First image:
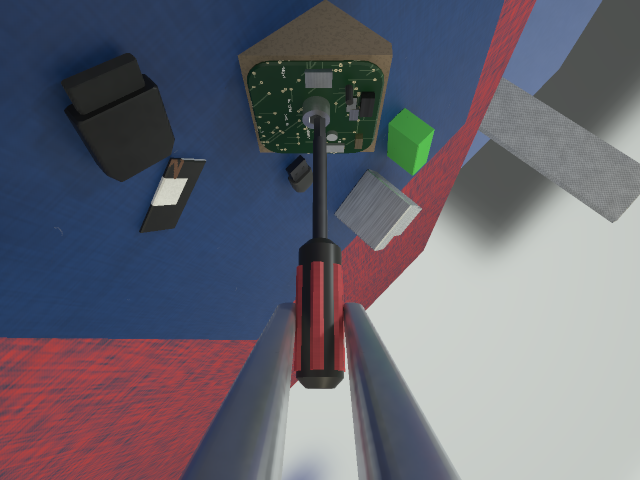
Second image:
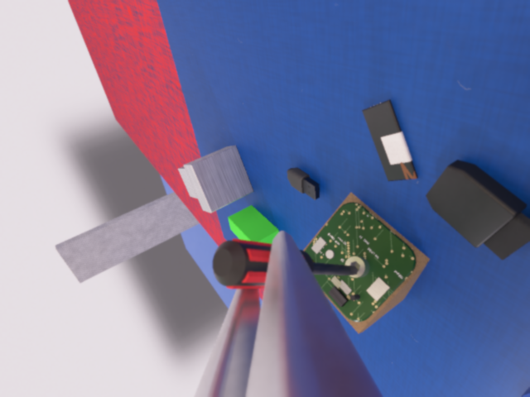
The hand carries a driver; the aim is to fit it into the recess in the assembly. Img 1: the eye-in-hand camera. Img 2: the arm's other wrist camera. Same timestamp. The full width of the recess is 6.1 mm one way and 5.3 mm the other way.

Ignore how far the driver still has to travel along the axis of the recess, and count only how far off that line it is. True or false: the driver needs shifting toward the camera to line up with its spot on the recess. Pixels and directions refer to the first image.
False
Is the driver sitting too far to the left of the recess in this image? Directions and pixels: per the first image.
No
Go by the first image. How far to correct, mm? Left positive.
2 mm
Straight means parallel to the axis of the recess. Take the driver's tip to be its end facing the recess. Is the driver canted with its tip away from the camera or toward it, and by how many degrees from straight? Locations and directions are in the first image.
Tip toward the camera, 2°
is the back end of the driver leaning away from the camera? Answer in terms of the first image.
yes
